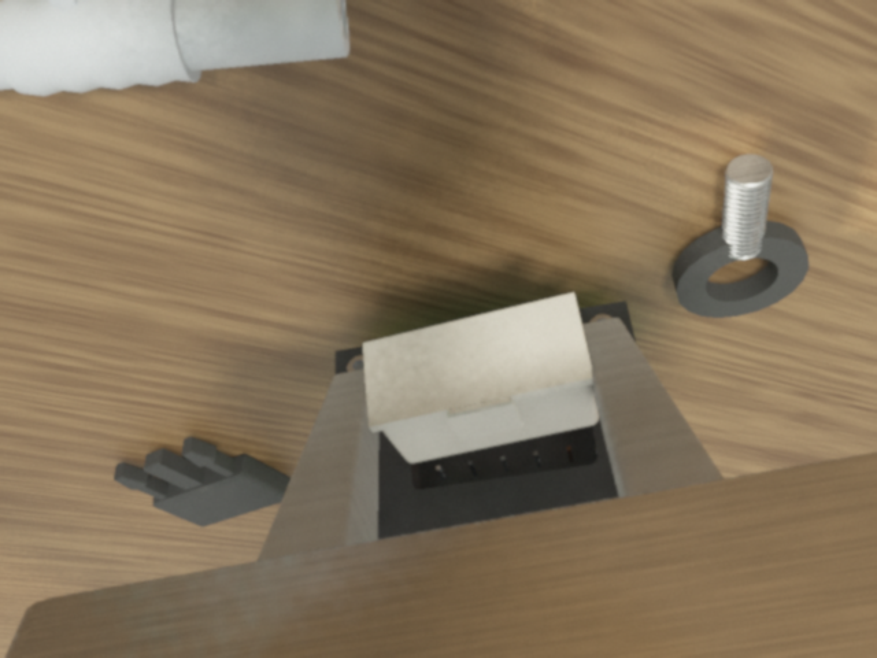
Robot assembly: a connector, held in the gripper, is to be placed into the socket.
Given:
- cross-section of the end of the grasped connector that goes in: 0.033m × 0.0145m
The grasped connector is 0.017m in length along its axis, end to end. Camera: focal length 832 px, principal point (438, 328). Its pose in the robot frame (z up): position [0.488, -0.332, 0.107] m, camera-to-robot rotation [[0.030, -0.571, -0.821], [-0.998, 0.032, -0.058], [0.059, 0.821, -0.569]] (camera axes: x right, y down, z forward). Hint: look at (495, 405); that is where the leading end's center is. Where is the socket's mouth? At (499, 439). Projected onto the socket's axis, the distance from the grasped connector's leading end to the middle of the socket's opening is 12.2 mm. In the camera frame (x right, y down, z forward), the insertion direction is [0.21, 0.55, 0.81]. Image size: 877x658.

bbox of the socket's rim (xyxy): [408, 389, 598, 490]
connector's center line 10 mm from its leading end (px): (482, 379)
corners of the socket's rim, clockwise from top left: (408, 417), (585, 389), (598, 463), (412, 490)
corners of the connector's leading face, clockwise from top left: (399, 389), (582, 347), (600, 424), (406, 464)
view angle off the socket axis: 27 deg
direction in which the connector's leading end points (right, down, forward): [0.26, 0.49, 0.83]
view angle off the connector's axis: 28 deg
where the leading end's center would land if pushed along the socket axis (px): (505, 437)
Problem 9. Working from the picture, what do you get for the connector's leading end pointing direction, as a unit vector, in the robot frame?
[-0.95, -0.30, -0.05]
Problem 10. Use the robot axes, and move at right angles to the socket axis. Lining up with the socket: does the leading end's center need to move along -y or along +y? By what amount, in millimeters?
+y, 1.1 mm
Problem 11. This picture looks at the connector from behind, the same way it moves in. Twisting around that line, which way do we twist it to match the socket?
Clockwise.
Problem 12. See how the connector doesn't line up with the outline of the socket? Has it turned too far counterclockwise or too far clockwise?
counterclockwise
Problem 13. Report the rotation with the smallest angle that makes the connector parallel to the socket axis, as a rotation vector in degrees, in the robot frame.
[-1, 3, -3]
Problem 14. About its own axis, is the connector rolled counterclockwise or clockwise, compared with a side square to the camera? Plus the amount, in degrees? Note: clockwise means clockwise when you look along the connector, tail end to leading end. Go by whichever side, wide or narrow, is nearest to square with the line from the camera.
clockwise, 16 deg
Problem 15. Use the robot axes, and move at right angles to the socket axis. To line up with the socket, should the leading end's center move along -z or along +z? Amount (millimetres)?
+z, 0.2 mm
